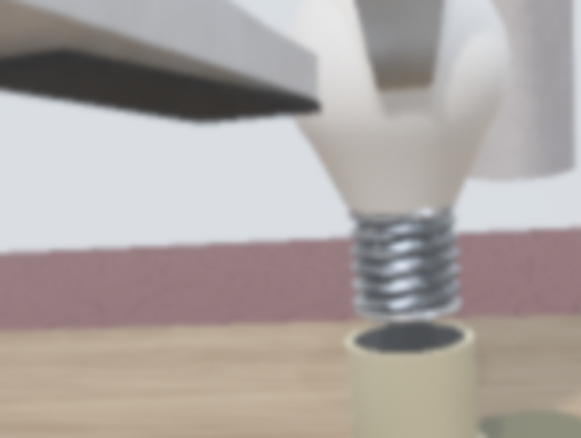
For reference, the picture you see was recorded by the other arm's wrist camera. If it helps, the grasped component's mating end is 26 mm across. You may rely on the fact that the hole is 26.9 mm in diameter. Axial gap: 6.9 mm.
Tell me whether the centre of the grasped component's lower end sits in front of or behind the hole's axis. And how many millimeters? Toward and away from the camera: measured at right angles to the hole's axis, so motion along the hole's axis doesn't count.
Hard to tell from this view: somewhere between 2.0 mm in front and 11.0 mm behind. I'd look again from closer, or from another side.

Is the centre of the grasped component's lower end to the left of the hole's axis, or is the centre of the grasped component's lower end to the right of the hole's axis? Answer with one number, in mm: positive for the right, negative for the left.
0.0
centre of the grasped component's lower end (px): [407, 310]
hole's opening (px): [409, 337]
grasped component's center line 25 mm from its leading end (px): [401, 206]
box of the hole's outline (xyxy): [352, 322, 466, 354]
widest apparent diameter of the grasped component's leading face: 100 px
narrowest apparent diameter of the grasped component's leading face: 26 px
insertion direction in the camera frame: [0.09, 0.97, 0.24]
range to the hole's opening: 34.6 cm
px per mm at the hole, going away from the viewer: 1.2
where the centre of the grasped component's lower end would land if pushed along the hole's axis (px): [409, 338]
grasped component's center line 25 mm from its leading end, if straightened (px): [401, 206]
